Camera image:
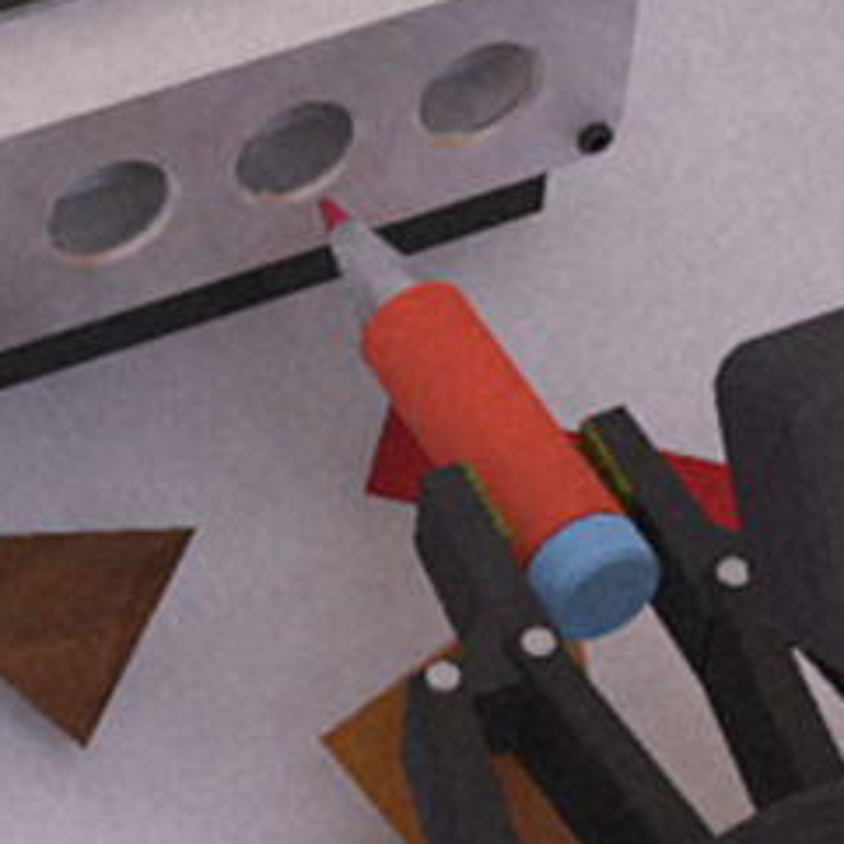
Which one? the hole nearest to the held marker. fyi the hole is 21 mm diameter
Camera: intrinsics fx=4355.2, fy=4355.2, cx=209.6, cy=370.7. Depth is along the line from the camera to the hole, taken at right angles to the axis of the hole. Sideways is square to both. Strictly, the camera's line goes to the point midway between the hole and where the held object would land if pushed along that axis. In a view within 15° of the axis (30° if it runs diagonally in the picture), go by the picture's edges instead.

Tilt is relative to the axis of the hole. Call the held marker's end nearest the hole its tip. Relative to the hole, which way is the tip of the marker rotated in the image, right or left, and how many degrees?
Left, 4 degrees
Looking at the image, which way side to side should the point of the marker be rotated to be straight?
Right
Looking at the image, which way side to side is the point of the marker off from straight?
Left
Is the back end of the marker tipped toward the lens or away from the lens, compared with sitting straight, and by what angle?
Toward the lens, 4°
